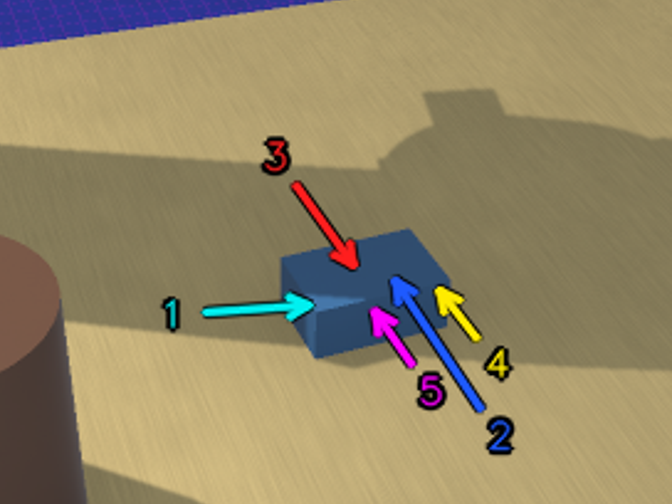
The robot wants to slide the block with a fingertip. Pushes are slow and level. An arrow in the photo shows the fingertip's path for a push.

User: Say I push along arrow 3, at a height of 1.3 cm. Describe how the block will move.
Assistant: It slides along with almost no turn.
